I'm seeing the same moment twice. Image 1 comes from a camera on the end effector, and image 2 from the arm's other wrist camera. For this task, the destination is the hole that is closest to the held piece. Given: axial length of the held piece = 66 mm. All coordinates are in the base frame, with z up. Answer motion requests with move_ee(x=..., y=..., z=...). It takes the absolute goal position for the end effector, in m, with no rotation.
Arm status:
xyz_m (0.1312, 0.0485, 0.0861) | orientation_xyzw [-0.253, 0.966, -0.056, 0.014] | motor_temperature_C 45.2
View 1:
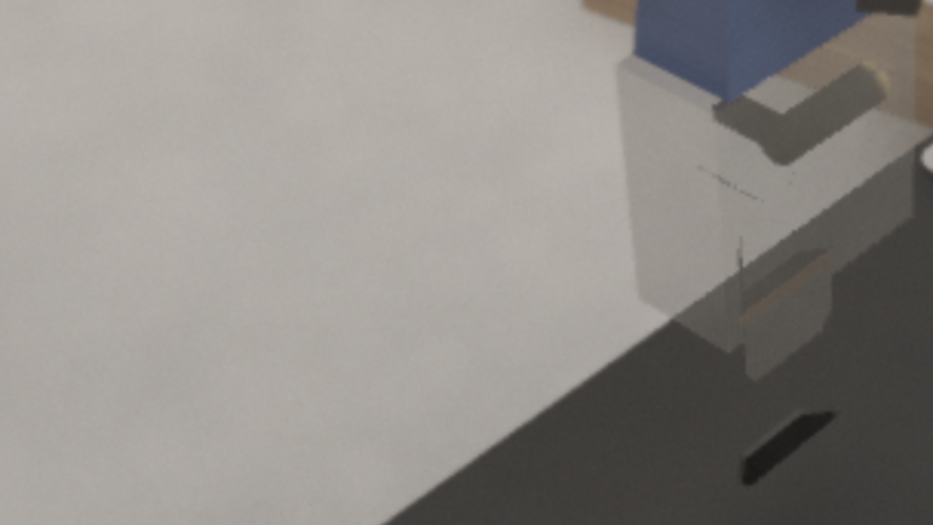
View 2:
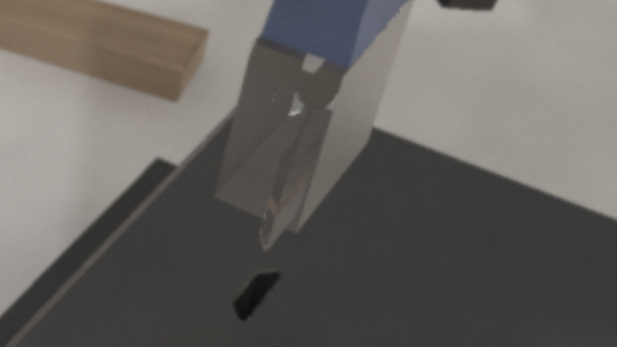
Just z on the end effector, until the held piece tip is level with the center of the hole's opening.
move_ee(x=0.1312, y=0.0485, z=0.0779)
